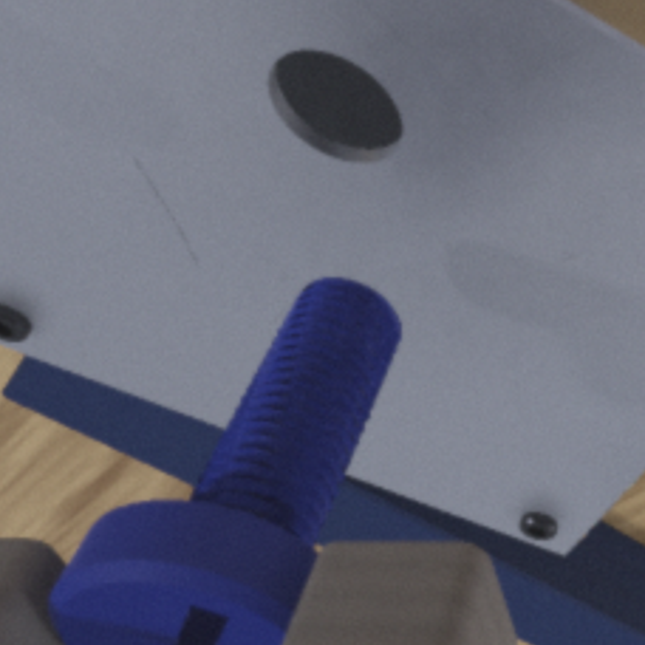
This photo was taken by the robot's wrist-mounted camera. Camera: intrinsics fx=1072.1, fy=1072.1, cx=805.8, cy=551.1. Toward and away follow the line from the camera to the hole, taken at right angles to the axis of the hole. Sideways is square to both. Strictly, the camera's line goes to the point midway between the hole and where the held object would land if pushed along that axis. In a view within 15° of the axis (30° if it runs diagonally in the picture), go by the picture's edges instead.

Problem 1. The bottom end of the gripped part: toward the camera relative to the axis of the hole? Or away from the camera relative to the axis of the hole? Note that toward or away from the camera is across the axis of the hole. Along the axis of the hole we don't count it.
Away
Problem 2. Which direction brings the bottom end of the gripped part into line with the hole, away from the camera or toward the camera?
Toward
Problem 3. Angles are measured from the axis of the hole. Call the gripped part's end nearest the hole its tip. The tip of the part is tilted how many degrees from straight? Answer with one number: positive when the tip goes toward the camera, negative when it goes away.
-10°
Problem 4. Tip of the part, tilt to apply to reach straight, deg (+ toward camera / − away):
10°
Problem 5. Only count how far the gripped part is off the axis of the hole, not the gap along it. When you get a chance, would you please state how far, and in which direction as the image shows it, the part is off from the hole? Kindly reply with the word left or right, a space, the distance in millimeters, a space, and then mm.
right 6.6 mm
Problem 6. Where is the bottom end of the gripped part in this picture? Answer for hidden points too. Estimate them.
(350, 317)
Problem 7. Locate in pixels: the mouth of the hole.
(336, 109)
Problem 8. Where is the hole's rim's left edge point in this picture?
(269, 72)
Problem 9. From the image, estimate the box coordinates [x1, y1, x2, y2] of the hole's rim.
[267, 49, 402, 163]
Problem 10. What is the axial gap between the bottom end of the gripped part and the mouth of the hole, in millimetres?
9.8
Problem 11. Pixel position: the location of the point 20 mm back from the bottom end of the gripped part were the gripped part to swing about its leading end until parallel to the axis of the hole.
(259, 533)
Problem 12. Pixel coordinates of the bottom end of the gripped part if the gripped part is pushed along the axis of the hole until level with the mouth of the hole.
(387, 230)
